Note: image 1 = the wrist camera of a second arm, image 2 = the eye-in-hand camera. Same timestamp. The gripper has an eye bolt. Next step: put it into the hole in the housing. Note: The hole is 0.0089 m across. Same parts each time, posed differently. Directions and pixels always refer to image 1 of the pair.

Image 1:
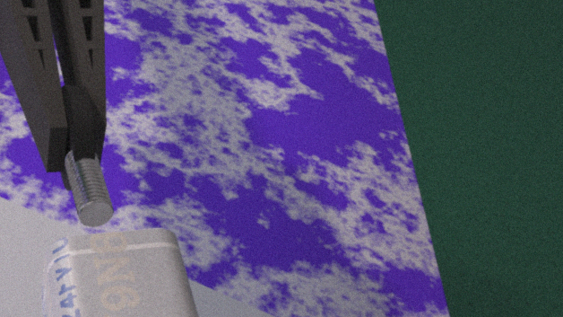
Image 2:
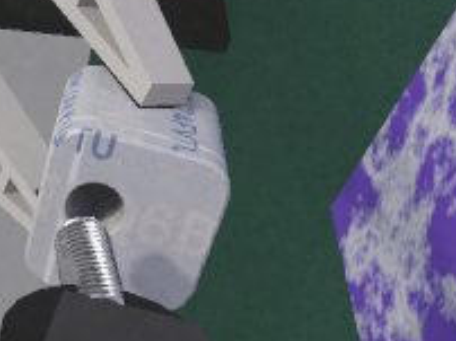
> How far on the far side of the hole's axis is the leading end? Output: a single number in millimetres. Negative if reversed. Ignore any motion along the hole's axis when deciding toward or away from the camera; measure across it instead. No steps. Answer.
-1.3
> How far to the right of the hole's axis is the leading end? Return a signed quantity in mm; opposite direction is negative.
+0.3
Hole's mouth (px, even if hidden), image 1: (103, 254)

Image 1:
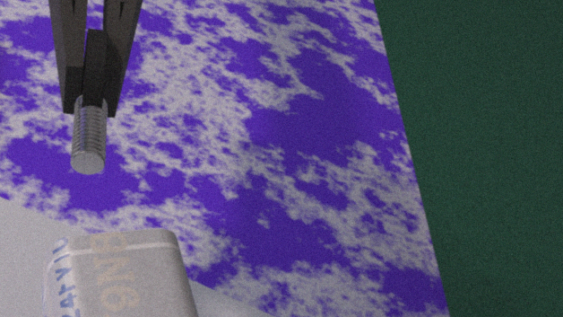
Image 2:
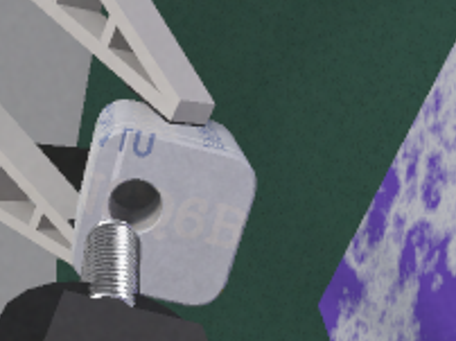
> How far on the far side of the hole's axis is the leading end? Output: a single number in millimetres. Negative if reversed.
-3.8
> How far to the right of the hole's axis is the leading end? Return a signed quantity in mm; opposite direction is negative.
+0.6
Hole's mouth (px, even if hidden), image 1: (103, 254)

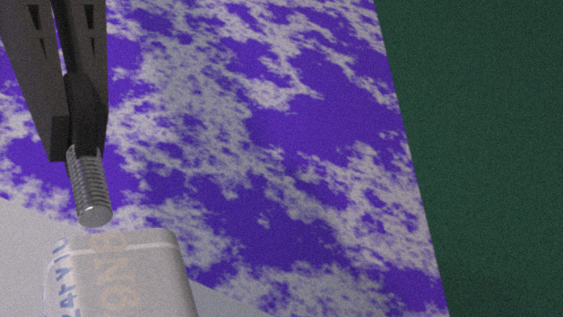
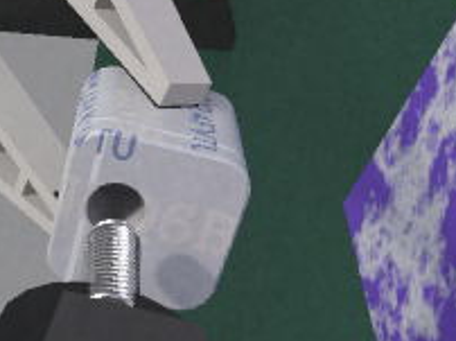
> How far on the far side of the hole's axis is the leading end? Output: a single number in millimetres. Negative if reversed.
0.0
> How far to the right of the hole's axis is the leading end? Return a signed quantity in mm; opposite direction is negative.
0.0
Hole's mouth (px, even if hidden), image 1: (103, 254)
